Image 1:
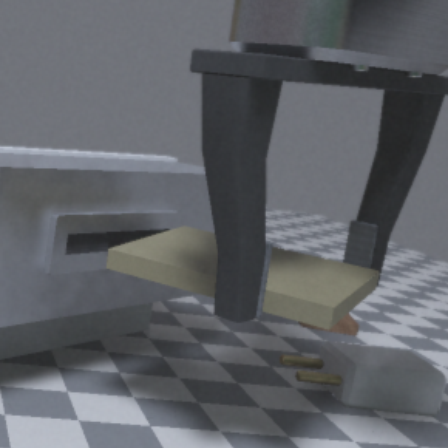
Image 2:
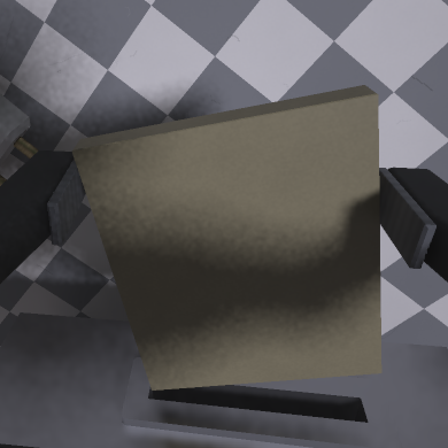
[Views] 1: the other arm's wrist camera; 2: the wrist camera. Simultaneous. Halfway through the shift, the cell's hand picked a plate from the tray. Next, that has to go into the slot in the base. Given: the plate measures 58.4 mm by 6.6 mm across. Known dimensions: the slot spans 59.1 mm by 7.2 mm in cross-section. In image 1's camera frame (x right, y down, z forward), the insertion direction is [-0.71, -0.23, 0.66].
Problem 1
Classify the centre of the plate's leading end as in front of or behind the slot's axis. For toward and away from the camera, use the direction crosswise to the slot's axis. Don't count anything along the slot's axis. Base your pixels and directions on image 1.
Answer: In front

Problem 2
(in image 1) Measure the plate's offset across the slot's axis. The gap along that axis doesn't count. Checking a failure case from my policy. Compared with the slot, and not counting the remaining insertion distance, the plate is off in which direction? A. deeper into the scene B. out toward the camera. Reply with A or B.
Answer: B

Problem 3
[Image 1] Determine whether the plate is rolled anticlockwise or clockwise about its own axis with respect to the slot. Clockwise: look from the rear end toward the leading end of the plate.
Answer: Anticlockwise

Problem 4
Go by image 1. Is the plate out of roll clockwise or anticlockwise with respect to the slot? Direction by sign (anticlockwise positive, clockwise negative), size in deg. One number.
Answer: 3

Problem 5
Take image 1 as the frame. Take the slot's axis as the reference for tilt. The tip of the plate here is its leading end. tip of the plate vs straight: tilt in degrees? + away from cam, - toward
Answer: -10°

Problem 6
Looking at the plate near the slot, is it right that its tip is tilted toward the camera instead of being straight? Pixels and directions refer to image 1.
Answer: Yes

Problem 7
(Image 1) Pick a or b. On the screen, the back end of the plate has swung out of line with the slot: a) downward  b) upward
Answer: b

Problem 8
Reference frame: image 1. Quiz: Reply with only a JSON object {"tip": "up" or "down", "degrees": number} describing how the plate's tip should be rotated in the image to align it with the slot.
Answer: {"tip": "up", "degrees": 2}

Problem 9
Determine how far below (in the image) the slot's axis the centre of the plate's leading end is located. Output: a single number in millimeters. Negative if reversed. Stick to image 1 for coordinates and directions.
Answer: -1.2

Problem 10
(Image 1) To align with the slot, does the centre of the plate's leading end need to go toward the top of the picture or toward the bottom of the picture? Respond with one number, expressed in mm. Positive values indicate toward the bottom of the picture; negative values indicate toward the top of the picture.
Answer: 1.2
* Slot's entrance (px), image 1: [121, 240]
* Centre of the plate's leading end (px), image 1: [147, 245]
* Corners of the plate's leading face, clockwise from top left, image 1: [108, 248], [183, 225], [181, 242], [105, 268]
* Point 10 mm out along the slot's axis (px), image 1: [142, 247]
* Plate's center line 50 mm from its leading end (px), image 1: [286, 280]
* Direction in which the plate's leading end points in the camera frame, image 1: [-0.82, -0.22, 0.52]
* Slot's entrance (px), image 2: [253, 398]
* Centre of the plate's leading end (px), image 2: [259, 372]
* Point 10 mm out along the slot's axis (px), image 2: [255, 374]
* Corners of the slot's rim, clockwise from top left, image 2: [151, 376], [360, 397], [368, 422], [147, 398]
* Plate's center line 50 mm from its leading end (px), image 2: [231, 212]
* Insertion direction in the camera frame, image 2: [0.05, 0.89, 0.45]
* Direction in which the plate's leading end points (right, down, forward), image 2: [0.23, 0.88, 0.41]
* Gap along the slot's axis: 12.7 mm
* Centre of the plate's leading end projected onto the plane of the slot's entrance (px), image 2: [256, 403]
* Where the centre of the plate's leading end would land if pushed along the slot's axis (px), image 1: [120, 237]

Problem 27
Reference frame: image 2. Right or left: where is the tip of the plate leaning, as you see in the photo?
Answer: right

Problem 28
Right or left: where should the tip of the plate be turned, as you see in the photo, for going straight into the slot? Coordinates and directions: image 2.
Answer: left
